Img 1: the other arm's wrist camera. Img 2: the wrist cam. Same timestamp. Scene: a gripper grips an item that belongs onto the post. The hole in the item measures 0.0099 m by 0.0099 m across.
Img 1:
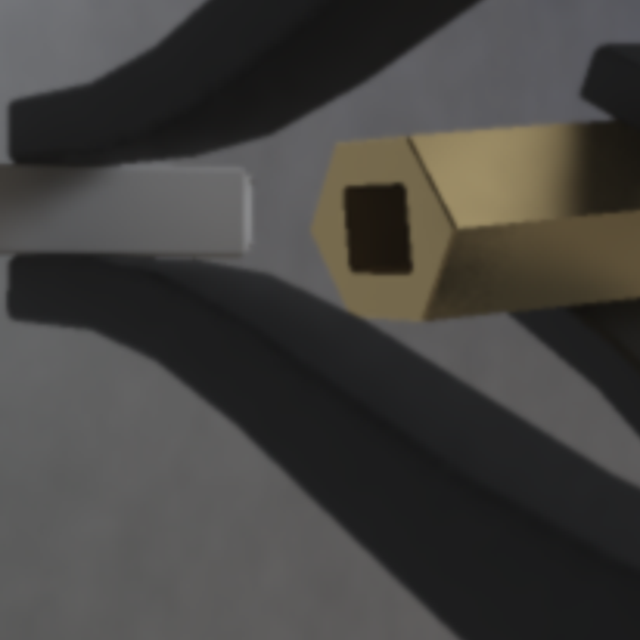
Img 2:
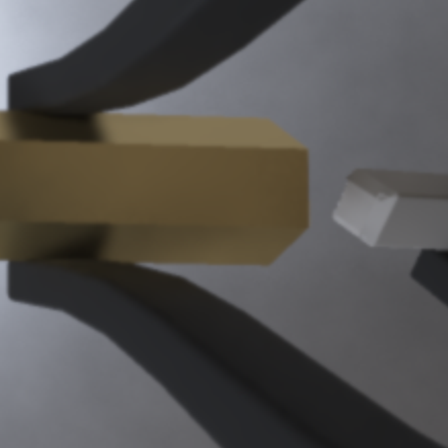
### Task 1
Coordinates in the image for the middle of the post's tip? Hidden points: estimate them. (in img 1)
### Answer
[237, 213]

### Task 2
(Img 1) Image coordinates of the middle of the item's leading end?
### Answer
[376, 229]

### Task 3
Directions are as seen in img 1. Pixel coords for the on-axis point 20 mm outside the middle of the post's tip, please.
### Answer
[412, 215]

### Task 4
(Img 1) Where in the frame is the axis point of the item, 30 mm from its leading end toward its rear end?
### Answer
[603, 207]

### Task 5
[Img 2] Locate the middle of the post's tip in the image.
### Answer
[354, 206]

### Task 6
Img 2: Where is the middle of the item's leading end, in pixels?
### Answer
[270, 191]

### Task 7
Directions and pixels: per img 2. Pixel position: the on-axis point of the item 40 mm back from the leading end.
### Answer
[16, 185]

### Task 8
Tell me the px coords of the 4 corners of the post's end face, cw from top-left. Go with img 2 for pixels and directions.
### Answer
[347, 172], [383, 196], [362, 240], [328, 215]

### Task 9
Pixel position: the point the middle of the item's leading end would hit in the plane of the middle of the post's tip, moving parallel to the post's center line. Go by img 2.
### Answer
[357, 196]

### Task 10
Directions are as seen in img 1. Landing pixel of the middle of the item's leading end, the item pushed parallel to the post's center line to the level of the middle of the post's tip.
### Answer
[235, 227]

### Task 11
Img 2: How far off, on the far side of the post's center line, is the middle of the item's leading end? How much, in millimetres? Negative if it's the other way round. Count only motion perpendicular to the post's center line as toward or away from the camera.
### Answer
-0.4

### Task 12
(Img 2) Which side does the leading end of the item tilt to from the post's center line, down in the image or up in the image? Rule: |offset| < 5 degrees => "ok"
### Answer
ok

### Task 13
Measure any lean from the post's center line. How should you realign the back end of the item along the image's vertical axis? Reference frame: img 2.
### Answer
Tilt it up

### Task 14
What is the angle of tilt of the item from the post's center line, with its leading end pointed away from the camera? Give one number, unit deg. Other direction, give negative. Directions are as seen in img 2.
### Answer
-9

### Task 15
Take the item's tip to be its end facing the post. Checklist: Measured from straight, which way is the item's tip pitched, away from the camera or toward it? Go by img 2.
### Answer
The tip is pitched 9° toward the camera.

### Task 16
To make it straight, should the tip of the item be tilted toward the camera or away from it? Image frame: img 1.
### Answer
The tip should be tilted 7° away from the camera.

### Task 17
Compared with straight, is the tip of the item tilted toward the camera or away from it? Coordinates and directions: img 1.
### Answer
The tip is tilted 7° toward the camera.

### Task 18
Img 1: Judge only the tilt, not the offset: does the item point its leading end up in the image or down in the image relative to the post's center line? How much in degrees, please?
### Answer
down, 5 degrees

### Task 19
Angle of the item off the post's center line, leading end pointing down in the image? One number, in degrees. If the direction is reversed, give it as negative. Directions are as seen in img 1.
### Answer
5

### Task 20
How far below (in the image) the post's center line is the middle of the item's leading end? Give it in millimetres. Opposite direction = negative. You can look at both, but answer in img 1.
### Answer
1.5

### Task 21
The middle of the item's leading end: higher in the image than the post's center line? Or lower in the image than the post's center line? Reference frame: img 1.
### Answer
lower

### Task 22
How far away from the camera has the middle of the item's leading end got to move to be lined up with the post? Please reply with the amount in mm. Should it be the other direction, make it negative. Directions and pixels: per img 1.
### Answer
-0.3
